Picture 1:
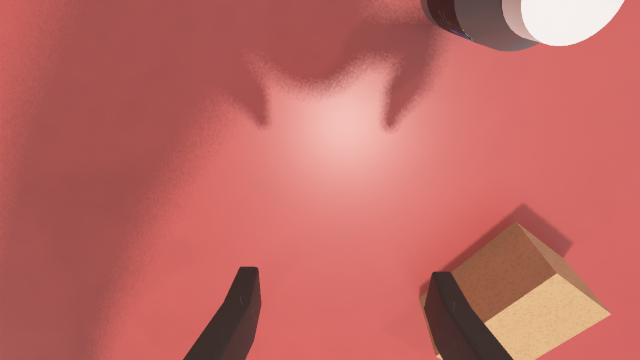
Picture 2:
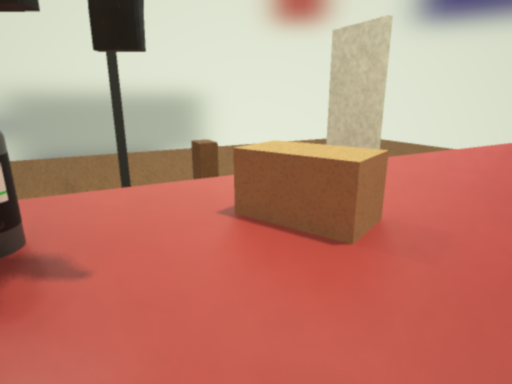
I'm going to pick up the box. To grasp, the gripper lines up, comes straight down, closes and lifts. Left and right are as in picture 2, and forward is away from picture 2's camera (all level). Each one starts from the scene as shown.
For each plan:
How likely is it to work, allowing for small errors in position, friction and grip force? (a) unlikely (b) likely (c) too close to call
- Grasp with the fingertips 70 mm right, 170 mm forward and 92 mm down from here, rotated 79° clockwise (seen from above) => a
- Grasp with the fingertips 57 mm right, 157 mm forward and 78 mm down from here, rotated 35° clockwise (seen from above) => b
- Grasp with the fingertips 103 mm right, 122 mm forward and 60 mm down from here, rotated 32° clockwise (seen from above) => c
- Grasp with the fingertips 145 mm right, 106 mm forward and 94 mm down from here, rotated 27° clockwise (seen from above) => a
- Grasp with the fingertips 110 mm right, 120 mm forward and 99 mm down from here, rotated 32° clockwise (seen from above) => b
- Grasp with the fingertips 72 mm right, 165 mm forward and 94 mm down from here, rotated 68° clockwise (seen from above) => a
